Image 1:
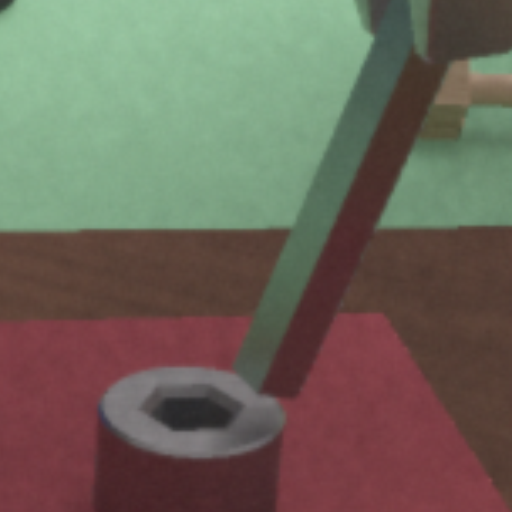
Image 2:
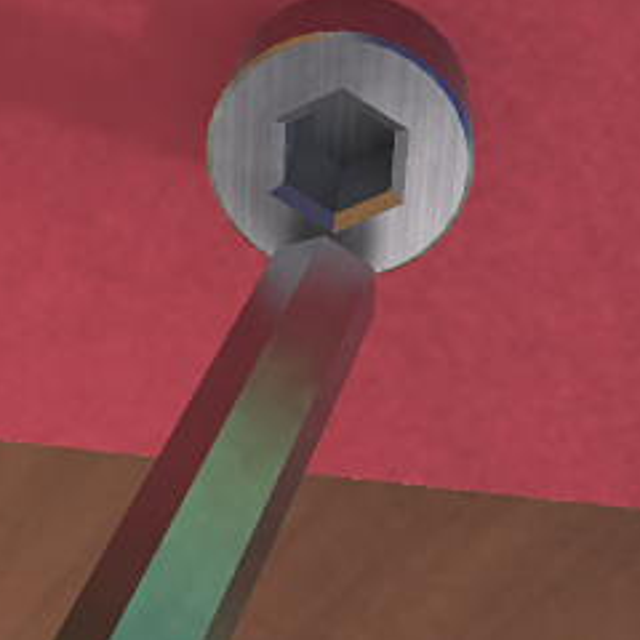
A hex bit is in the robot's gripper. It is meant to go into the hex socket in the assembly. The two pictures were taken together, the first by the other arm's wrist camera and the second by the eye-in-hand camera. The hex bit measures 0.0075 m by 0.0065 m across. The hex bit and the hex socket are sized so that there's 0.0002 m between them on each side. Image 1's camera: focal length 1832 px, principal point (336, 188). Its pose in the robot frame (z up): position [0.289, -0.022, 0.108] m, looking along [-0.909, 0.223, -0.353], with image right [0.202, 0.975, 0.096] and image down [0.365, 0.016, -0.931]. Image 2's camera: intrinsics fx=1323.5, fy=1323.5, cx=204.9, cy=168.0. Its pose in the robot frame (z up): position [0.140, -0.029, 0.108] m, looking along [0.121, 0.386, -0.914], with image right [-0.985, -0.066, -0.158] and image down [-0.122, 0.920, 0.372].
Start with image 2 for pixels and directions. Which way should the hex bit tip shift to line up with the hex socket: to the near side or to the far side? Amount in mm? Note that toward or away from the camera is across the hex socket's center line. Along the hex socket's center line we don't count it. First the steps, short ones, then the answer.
Image 2: tip at (327, 278), hex socket at (337, 162)
Image 1: tip at (268, 377), hex socket at (192, 407)
Let g be the gap along the axis, d the offset away from image 2's camera, and s the offset to the right in image 2
s ≈ 0.6 mm
In image 2 it looks 7.4 mm out along the axis: 0.37 g + 0.93 d - 0.01 s = 7.4
In image 1 it looks 3.1 mm out along the axis: 0.88 g + 0.05 d + 0.46 s = 3.1
Solving: g = 2.8 mm, d = 6.8 mm
So: 6.8 mm to the near side

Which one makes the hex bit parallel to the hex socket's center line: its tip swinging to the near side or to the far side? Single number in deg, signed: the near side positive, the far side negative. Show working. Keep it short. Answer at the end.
Tip at (327, 278)
20 mm back along its center line: (211, 508)
If it were straight, that would be at (297, 458)
The difference has a component of 77.3 px to the far side
At about 16.29 px/mm, that's 77.3 / 16.29 = 4.7 mm
Its tail end leans asin(4.7 / 20) = 14° that way, so its tip points to the near side
So: -14

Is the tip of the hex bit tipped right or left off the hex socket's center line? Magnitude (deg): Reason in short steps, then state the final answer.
Tip at (327, 278)
20 mm back along its center line: (211, 508)
If it were straight, that would be at (297, 458)
The difference has a component of 78.1 px left
At about 19.7 px/mm, that's 78.1 / 19.7 = 4.0 mm
Its tail end leans asin(4.0 / 20) = 12° that way, so its tip points right
So: 12° right
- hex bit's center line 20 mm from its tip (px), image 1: (346, 202)
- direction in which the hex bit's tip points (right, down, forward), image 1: [-0.35, 0.80, 0.48]
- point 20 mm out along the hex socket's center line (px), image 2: (310, 310)
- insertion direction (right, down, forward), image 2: [0.16, -0.37, 0.91]
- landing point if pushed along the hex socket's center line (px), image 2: (330, 258)
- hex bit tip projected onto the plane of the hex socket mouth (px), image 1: (265, 404)

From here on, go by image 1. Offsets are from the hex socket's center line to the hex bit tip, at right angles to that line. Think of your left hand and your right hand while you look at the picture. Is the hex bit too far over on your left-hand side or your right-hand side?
It's too far over on the right-hand side.

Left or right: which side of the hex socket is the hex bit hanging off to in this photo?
right

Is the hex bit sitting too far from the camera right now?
Yes

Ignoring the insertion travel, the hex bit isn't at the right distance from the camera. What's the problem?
It's too far from the camera.
